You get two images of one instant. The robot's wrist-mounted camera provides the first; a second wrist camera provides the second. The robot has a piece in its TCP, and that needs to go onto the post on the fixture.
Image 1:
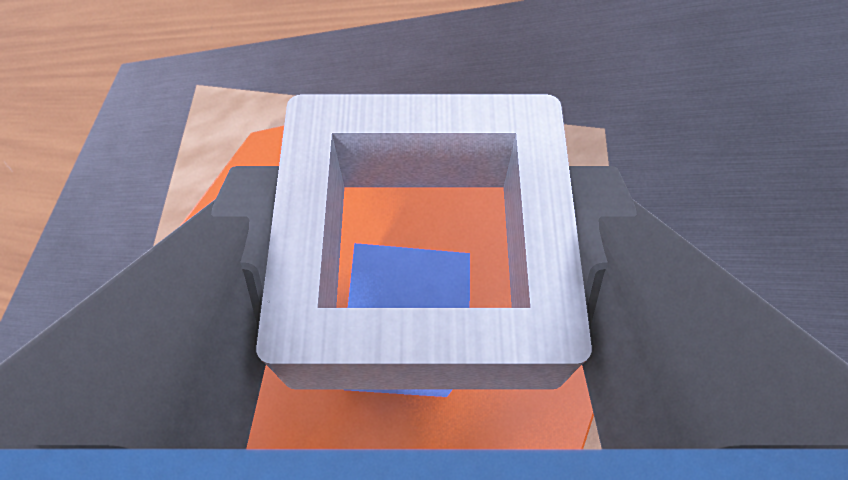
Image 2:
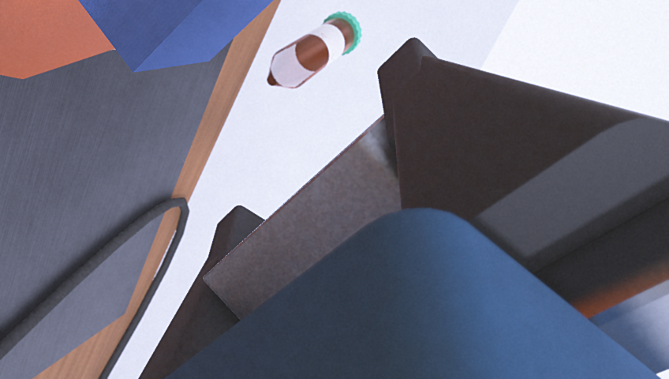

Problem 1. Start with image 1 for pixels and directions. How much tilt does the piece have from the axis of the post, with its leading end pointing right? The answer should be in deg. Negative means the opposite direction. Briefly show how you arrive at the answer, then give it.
Leading end at (423, 259)
10 mm back along its center line: (423, 227)
If it were straight, that would be at (433, 227)
The difference has a component of 8.9 px left
At about 8.04 px/mm, that's 8.9 / 8.04 = 1.1 mm
Its back end leans asin(1.1 / 10) = 6° that way, so its leading end points right
=> 6
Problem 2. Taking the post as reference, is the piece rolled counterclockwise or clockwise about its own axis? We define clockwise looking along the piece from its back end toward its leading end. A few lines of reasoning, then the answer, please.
Across its leading end, its midline runs from (295, 259) to (552, 259)
Matched to the post, that would run from (295, 254) to (553, 264)
So it's rolled about 2° counterclockwise
=> counterclockwise
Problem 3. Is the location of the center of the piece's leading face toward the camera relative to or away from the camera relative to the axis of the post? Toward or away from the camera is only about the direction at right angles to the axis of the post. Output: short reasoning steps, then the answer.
Image 1: leading end at (423, 259), post at (409, 303)
Image 2: leading end at (316, 174), post at (217, 25)
Let g be the gap along the axis, d the offset away from image 1's camera, and s the offset to the right in image 1
s ≈ 0.4 mm
In image 1 it looks 6.3 mm out along the axis: 0.35 g + 0.94 d = 6.3
In image 2 it looks 27.5 mm out along the axis: 0.96 g + 0.29 d + 0.07 s = 27.5
Solving: g = 30.0 mm, d = -4.5 mm
=> toward
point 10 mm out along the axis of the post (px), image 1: (415, 283)
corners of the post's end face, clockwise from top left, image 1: (354, 243), (470, 253), (469, 367), (342, 358)
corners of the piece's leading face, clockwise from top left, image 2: (197, 281), (291, 196), (414, 85), (364, 132)
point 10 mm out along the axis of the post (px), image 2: (253, 73)
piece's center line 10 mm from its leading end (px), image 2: (356, 218)
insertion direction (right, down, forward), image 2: [-0.59, -0.80, -0.11]
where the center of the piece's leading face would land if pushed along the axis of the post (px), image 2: (205, 22)
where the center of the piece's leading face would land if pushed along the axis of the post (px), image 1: (405, 325)
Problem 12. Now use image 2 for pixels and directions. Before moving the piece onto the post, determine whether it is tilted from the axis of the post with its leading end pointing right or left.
left
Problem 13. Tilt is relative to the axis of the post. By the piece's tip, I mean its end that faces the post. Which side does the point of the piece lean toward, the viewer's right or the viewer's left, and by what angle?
The viewer's left, 6°
